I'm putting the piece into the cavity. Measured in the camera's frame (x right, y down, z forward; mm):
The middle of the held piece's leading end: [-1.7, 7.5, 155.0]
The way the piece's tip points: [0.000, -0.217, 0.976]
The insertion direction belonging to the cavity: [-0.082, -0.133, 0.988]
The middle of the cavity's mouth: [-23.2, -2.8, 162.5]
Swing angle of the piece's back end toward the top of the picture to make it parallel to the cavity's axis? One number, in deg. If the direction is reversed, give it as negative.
5
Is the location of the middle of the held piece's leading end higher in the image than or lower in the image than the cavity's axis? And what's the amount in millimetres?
Lower, 9.3 mm
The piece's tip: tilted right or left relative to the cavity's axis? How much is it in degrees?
Right, 5°
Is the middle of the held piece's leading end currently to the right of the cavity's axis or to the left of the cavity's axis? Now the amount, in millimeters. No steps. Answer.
Right, 20.8 mm
